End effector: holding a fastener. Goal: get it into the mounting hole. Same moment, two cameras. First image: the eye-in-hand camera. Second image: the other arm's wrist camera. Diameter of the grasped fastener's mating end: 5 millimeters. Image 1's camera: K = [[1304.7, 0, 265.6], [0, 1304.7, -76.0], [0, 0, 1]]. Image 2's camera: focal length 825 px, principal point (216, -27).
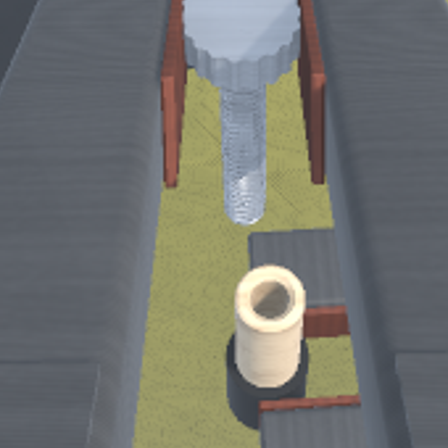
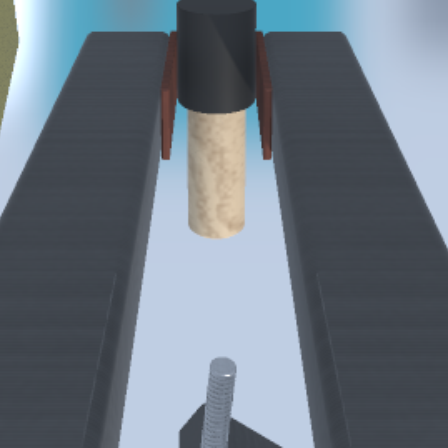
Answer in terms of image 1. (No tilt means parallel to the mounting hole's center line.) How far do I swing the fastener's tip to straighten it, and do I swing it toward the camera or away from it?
6°, away from the camera

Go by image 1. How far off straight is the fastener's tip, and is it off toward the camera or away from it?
6°, toward the camera

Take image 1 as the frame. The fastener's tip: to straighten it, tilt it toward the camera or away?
Away, by 6°.

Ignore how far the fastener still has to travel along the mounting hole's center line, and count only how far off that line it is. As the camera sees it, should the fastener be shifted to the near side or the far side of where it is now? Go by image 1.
the far side

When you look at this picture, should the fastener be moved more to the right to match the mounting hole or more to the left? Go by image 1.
right
